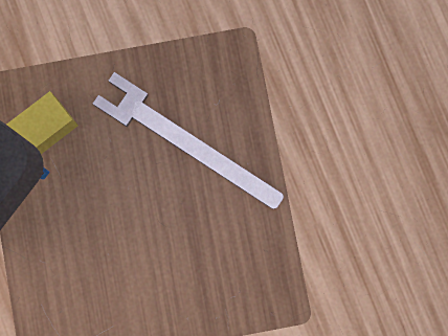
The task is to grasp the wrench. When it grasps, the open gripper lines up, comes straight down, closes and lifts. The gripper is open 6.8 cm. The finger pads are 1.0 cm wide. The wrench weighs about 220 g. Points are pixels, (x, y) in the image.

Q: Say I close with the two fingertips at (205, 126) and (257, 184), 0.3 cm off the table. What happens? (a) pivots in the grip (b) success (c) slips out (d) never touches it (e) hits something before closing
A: e
